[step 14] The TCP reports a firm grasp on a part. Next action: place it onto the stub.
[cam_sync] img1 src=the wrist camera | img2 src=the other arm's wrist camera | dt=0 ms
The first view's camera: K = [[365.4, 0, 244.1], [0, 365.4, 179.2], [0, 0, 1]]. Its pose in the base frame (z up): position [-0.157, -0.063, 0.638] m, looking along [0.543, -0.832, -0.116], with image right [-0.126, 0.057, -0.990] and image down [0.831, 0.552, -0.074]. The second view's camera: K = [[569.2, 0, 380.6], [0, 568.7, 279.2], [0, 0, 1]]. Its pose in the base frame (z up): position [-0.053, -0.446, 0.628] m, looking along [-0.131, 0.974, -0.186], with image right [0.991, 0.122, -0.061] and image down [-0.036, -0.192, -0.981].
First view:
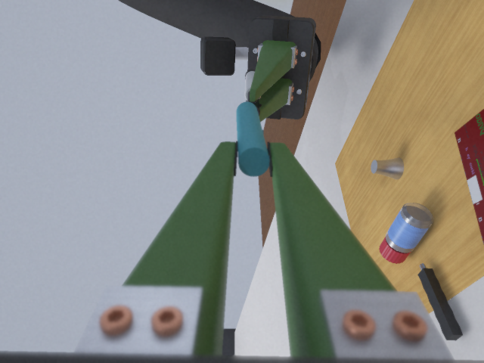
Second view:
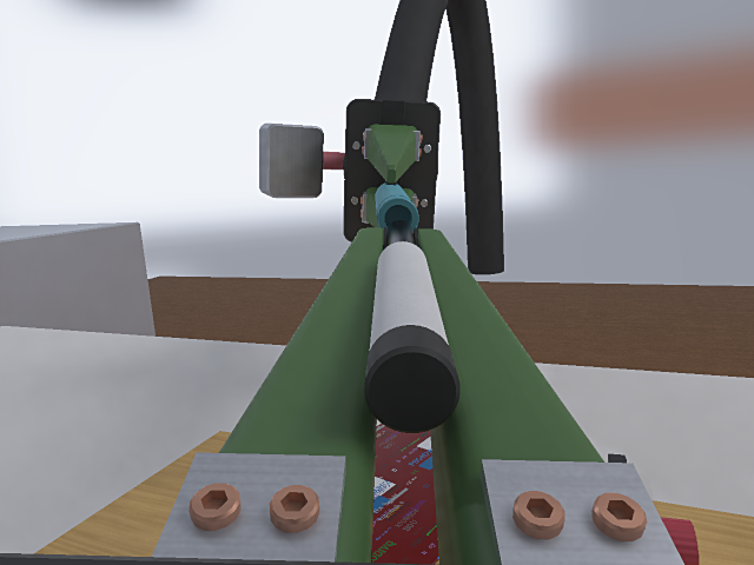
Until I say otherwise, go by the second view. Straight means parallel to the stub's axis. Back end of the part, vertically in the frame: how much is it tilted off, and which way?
2°, down
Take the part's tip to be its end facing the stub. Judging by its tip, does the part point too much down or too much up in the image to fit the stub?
up
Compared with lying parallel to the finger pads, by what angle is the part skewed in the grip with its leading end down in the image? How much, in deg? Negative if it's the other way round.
-2
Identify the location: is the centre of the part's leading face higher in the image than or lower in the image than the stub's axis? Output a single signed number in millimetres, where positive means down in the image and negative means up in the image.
-4.2
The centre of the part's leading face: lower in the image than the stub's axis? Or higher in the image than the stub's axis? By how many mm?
Higher, 4.2 mm
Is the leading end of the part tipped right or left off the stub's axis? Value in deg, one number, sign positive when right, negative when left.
2
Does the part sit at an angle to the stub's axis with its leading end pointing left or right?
Right
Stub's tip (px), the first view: (253, 112)
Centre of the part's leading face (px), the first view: (246, 112)
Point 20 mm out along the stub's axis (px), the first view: (254, 123)
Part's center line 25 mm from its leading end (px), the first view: (248, 123)
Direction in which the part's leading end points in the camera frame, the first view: [-0.03, -0.43, 0.90]
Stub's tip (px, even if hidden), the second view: (399, 232)
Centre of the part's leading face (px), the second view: (398, 218)
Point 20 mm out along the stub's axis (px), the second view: (398, 221)
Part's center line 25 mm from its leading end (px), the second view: (394, 210)
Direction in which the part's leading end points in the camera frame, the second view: [0.02, 0.23, -0.97]
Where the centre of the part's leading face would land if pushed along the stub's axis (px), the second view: (398, 218)
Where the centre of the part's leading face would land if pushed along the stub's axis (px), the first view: (246, 111)
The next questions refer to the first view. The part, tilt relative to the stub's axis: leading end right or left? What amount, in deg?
Left, 2°
